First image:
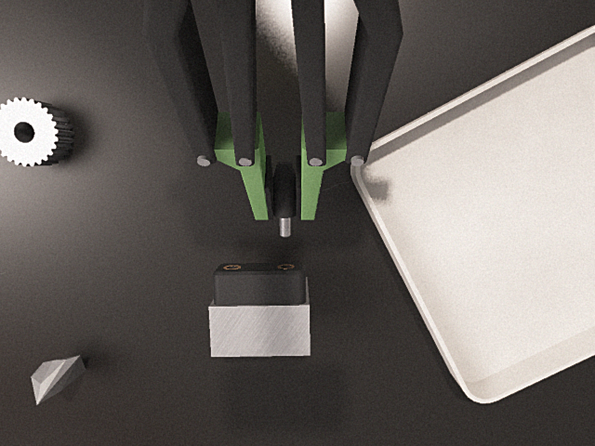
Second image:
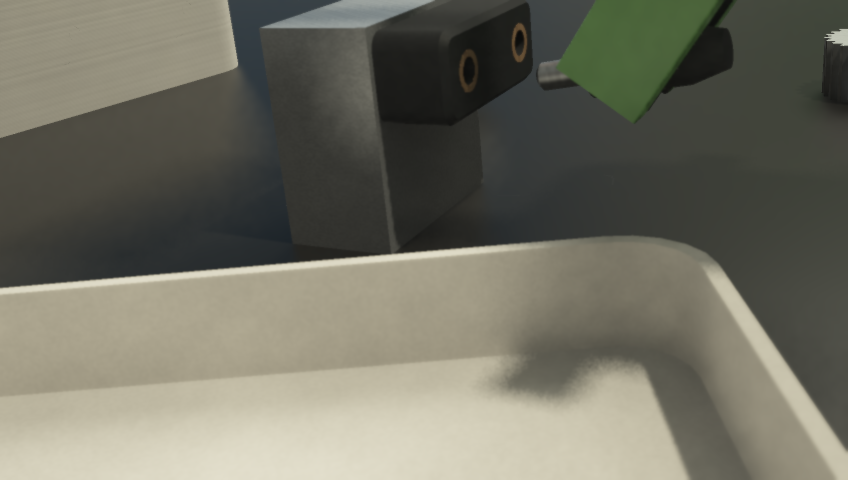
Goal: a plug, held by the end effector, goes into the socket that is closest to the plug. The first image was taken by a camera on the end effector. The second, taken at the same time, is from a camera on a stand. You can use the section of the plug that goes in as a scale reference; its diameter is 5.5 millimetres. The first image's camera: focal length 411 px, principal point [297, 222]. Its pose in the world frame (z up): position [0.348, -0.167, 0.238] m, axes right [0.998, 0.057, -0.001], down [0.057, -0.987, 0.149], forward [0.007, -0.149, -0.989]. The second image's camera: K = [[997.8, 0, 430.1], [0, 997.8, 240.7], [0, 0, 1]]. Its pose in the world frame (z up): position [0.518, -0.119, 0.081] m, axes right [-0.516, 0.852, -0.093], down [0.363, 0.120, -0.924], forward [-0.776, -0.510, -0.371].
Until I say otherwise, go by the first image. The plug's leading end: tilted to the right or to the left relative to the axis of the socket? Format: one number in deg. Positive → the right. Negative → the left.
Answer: -1

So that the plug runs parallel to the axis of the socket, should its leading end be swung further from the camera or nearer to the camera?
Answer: Nearer

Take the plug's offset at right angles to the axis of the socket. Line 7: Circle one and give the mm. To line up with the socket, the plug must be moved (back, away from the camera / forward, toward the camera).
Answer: Forward, toward the camera, 1.0 mm

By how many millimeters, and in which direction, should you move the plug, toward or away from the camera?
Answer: 1.0 mm toward the camera
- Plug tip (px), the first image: [285, 236]
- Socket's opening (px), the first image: [286, 266]
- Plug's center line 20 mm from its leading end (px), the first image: [284, 197]
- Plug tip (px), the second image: [540, 77]
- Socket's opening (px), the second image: [468, 70]
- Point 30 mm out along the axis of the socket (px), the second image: [612, 73]
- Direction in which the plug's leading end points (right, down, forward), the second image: [-0.85, 0.05, 0.52]
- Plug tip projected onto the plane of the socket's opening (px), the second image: [469, 75]
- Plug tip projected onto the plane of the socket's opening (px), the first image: [285, 266]
